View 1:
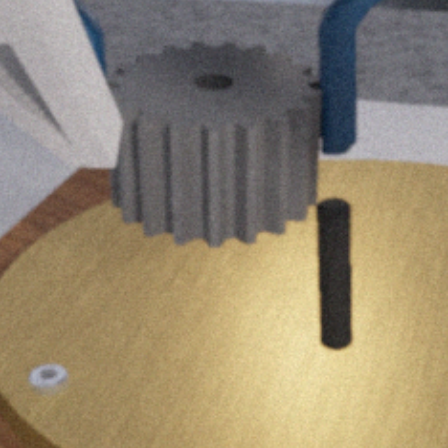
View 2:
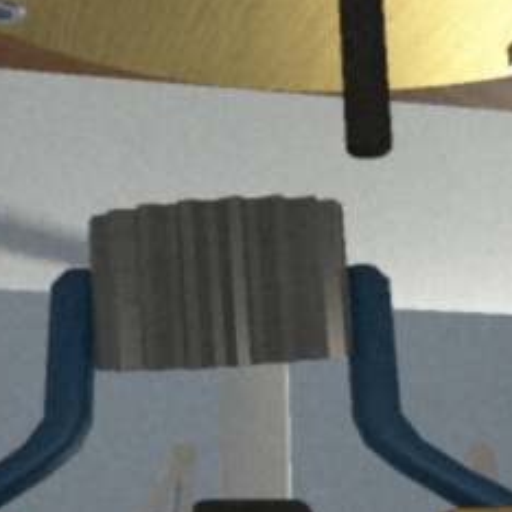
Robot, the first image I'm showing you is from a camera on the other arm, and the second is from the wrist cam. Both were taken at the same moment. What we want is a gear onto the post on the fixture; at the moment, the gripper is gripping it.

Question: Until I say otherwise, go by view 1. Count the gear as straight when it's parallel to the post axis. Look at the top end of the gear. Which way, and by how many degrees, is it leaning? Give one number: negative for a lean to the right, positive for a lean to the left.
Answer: -2.8°
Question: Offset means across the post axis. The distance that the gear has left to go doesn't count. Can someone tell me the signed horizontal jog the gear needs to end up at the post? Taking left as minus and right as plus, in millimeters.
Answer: +18.4 mm
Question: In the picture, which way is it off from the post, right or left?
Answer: left
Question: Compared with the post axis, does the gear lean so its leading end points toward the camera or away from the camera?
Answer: away
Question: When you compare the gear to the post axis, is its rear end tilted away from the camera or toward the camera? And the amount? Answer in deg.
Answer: toward, 8.1 degrees
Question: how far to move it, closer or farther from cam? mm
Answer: farther, 6.7 mm
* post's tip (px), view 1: (333, 202)
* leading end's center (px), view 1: (214, 191)
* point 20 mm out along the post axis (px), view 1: (331, 82)
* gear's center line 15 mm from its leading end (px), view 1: (213, 101)
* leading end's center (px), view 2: (215, 213)
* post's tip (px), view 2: (369, 153)
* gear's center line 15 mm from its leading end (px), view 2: (223, 335)
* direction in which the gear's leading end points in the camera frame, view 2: [-0.06, -0.99, 0.10]
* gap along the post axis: 5.3 mm
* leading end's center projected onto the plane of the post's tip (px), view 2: (214, 172)
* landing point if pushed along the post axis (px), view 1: (216, 223)
